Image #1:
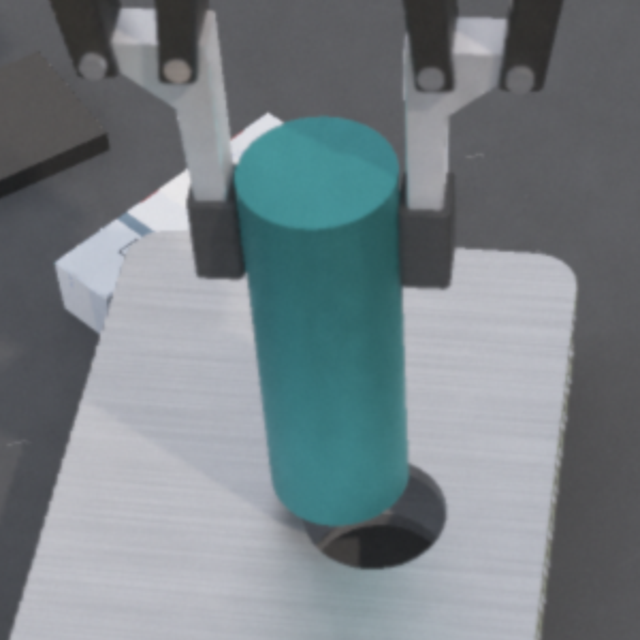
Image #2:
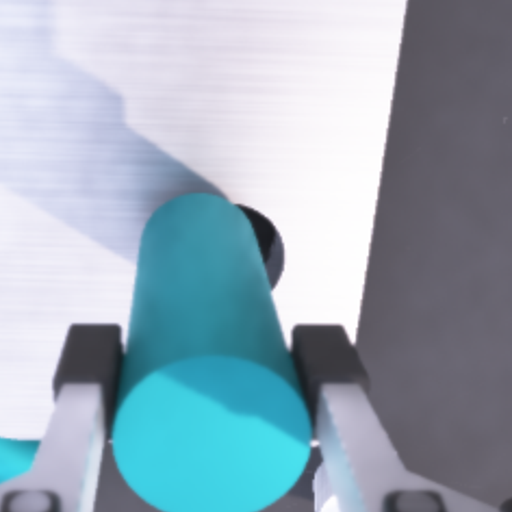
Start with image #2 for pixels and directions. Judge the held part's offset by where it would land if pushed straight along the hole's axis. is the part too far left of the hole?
yes

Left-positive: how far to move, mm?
-7.2 mm

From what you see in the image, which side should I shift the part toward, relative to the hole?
The right

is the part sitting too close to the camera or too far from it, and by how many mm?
too close to the camera, 6.4 mm

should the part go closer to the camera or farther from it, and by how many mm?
farther from the camera, 6.4 mm

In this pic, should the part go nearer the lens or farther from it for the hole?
Farther
